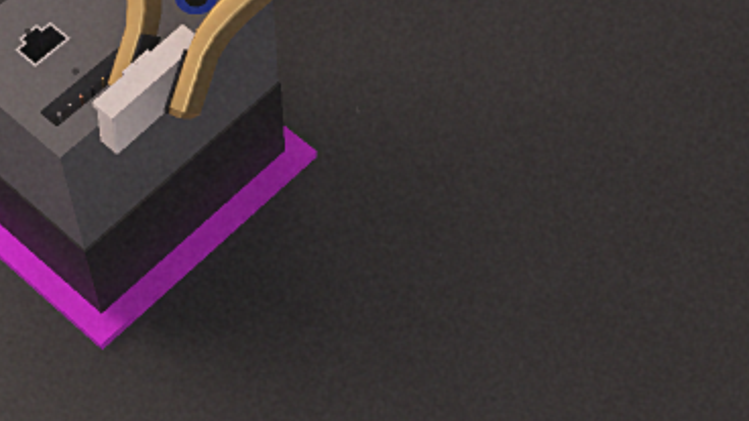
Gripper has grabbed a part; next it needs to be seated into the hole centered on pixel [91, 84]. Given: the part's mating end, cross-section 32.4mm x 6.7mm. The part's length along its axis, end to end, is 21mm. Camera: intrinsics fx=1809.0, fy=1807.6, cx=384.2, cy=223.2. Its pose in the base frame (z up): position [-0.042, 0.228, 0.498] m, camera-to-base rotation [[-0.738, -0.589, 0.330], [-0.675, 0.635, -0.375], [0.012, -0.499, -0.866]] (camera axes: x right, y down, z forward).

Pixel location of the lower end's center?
(150, 110)
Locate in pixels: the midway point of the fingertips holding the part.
(151, 105)
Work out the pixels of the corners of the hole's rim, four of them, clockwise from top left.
(39, 112), (124, 42), (142, 56), (56, 127)
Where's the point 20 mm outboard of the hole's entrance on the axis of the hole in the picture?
(81, 43)
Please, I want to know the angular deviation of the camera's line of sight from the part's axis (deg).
30
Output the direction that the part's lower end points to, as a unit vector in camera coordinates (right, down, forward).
[-0.08, 0.45, 0.89]
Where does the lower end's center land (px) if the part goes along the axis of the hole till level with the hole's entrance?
(154, 134)
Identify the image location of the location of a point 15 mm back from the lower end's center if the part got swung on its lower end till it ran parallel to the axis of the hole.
(144, 79)
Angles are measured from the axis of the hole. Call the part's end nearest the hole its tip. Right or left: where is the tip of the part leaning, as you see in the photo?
left
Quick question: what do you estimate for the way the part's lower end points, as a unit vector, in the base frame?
[0.09, 0.01, -1.00]
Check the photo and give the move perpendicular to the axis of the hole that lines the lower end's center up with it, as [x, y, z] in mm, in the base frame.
[25.6, 0.5, 0.0]
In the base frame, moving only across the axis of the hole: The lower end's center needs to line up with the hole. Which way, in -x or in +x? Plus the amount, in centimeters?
2.56 cm +x
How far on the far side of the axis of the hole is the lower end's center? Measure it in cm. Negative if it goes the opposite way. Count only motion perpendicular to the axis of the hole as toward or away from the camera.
-2.09
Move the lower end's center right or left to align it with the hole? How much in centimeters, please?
1.47 cm left
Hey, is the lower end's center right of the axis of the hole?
Yes
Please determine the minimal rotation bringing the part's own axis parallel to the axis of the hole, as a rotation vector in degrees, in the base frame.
[0, 5, 0]
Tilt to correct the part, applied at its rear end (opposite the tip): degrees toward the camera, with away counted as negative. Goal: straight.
-4°
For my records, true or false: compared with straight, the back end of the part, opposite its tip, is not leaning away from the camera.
True
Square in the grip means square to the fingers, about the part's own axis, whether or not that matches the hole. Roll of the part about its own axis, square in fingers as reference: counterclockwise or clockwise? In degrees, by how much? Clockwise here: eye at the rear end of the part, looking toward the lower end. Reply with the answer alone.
15° clockwise
